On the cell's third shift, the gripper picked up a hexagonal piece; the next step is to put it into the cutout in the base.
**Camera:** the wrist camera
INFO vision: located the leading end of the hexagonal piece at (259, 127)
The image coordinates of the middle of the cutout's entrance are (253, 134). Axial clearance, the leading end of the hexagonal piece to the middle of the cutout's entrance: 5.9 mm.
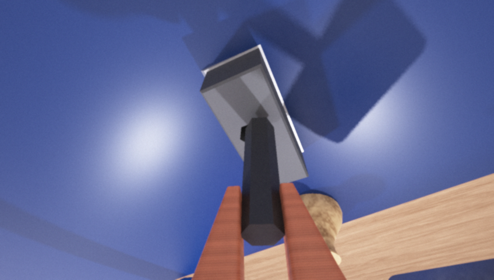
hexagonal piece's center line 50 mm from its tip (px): (261, 209)
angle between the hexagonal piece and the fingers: 17 deg
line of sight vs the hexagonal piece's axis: 35 deg
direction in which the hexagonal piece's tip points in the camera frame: [0.03, -0.62, 0.79]
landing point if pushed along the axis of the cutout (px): (259, 121)
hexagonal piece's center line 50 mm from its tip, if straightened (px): (265, 207)
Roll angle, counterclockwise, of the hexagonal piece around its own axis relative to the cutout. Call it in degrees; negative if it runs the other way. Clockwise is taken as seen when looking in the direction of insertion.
-20
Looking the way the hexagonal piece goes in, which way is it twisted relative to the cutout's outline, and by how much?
Clockwise, 20°
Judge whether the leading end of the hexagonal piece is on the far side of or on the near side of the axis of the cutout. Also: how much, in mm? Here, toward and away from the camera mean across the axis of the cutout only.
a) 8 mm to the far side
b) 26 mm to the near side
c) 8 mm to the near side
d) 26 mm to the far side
c
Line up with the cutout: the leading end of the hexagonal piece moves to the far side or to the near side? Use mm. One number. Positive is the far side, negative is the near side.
8
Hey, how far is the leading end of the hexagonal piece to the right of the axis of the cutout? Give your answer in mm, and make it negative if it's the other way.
4
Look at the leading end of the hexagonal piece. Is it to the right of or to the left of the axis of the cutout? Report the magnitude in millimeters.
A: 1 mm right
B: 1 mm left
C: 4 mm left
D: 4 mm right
D
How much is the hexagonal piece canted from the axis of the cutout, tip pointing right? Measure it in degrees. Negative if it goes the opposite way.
2
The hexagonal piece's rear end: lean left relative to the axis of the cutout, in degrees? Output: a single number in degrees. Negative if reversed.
2
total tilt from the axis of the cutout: 2 deg
